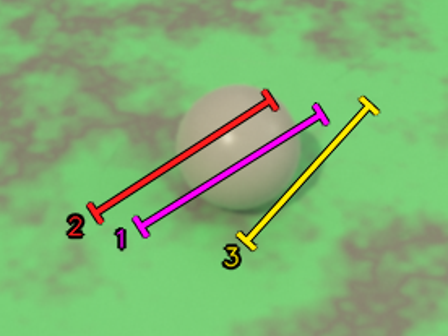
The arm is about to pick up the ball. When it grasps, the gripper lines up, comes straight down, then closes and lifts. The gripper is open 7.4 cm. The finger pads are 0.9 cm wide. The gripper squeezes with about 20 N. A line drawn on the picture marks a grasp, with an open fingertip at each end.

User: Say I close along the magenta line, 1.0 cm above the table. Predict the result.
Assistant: It's held firmly, and lifts cleanly.
